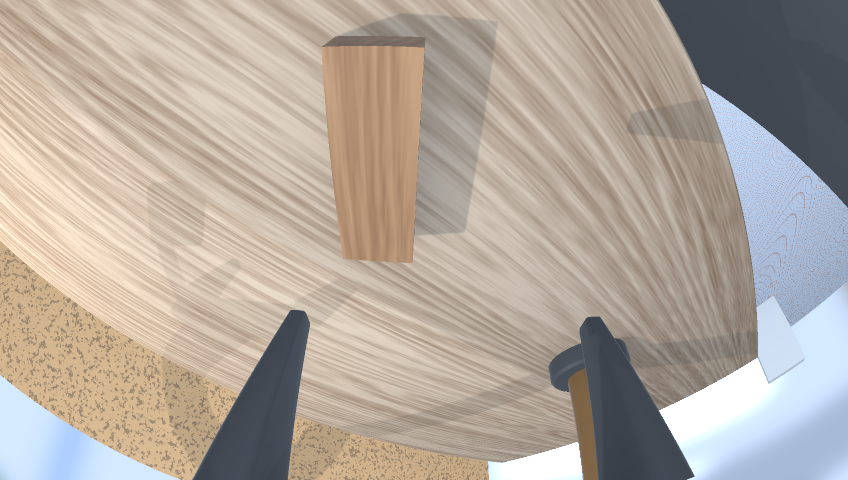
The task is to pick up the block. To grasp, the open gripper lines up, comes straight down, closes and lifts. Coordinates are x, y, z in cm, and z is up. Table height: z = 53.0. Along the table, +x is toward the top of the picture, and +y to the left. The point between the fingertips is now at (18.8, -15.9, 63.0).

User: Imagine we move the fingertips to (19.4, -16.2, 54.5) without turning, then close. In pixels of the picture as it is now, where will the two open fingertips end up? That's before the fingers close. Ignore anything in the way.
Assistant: (357, 163) and (542, 171)

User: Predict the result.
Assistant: A finger hits the block on the way in.
